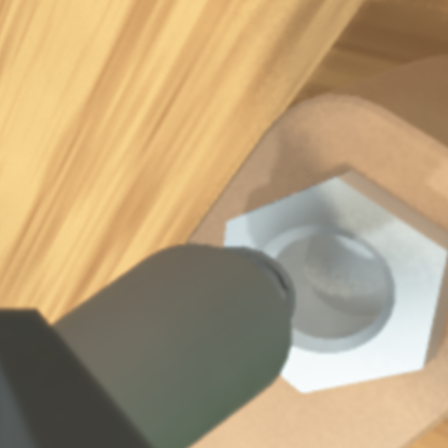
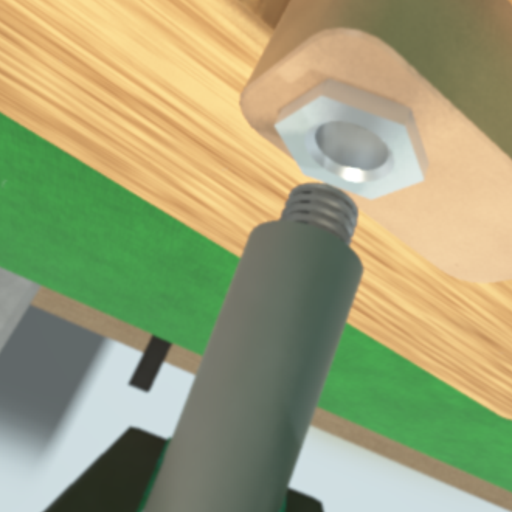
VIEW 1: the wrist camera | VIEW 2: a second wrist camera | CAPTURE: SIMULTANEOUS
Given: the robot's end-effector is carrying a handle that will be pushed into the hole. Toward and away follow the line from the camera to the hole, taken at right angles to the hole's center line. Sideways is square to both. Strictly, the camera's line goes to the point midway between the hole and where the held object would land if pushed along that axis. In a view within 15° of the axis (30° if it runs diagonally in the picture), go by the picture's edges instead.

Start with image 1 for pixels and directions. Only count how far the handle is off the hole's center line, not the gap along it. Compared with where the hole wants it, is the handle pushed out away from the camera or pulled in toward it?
Pushed out
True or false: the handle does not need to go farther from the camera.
True
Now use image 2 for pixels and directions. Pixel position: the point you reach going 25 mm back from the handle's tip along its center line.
(287, 306)
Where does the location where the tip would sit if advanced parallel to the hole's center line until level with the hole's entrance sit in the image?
(339, 166)
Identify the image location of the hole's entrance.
(348, 152)
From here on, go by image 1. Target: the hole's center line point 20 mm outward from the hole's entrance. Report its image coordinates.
(248, 332)
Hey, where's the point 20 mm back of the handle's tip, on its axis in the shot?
(176, 342)
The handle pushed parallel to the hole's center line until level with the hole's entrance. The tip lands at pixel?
(275, 276)
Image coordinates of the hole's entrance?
(318, 290)
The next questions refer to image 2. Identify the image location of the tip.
(324, 204)
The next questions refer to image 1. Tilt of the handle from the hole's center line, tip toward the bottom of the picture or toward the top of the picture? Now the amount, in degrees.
4° up
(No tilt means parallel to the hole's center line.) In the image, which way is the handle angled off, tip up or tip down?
Tip up
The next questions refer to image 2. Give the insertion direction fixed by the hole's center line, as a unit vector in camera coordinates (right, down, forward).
[0.31, -0.81, 0.50]
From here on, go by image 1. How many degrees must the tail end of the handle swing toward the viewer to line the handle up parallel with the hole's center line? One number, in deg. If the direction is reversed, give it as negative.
-3
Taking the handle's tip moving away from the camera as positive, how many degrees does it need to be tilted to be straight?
-3°
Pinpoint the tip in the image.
(240, 295)
